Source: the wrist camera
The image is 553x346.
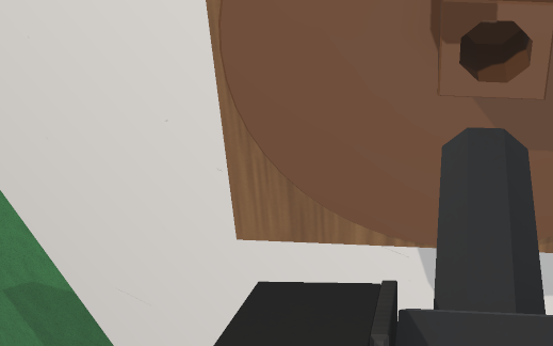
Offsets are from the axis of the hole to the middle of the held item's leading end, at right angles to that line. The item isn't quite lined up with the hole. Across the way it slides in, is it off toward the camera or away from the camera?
away

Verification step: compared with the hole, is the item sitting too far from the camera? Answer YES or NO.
YES

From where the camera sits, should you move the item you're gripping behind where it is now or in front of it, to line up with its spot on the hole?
In front

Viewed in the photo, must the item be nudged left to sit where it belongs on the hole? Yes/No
No

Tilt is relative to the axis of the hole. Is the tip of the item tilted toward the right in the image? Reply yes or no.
yes

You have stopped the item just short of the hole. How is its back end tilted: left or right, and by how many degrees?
Left, 2°

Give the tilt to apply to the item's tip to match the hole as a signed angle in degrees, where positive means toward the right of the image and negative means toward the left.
-2°

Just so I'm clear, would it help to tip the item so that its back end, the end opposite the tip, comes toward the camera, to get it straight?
Yes

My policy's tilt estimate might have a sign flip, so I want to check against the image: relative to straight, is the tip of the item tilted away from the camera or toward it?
The tip is tilted toward the camera.

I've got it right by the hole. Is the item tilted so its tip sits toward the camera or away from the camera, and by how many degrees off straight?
Tip toward the camera, 2°
